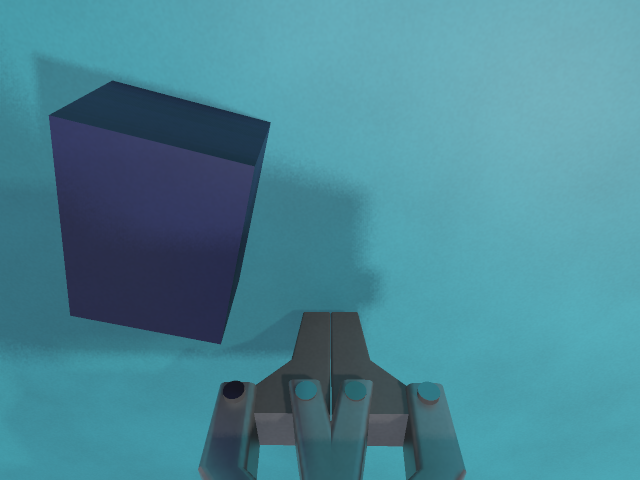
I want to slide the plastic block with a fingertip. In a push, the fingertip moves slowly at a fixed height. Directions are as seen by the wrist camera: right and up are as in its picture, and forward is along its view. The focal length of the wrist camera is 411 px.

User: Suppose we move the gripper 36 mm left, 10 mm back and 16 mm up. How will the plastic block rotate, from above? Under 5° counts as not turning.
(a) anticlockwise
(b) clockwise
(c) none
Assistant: b

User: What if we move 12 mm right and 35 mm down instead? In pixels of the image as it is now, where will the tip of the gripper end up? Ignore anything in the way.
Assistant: (375, 456)
